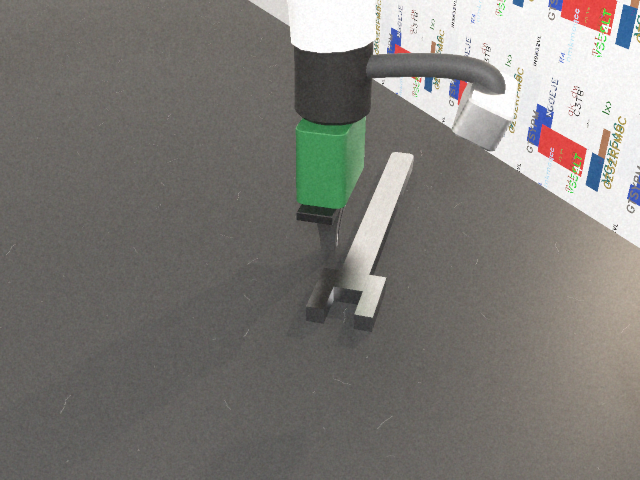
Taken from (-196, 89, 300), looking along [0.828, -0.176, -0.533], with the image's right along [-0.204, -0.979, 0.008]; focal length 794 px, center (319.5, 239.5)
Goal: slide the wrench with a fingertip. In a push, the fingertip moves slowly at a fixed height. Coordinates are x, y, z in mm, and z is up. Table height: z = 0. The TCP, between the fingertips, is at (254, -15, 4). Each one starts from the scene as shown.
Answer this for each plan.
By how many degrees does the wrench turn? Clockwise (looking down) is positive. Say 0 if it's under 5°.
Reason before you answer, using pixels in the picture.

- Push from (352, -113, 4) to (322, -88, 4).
Center of mass: (373, 233)
Path: (422, 169) to (404, 189)
Looking along the push, its line passes 7 mm right of the center of mass.
The fingertip meets that side 77° from head-on, so it slides along it, and the force ends up near the center of mass.
Answer: 0

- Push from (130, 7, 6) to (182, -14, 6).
Center of mass: (373, 233)
Path: (339, 365) to (354, 306)
The line of the push goes through the center of mass.
That leaves almost no lever to turn it.
Answer: 0

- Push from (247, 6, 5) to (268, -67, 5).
Center of mass: (373, 233)
Path: (302, 253) to (397, 227)
The line of the push goes through the center of mass.
That leaves almost no lever to turn it.
Answer: 0

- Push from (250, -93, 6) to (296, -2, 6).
Center of mass: (373, 233)
Path: (440, 234) to (301, 215)
Looking along the push, its line passes 10 mm right of the center of mass.
Pushing on the right turns it counterclockwise.
Answer: -29

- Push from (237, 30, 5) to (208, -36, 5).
Center of mass: (373, 233)
Path: (269, 265) to (377, 279)
Looking along the push, its line passes 54 mm right of the center of mass.
Pushing on the right turns it counterclockwise.
Answer: -17

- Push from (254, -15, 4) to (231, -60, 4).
Center of mass: (373, 233)
Path: (330, 245) to (403, 256)
Looking along the push, its line passes 22 mm right of the center of mass.
Pushing on the right turns it counterclockwise.
Answer: -18
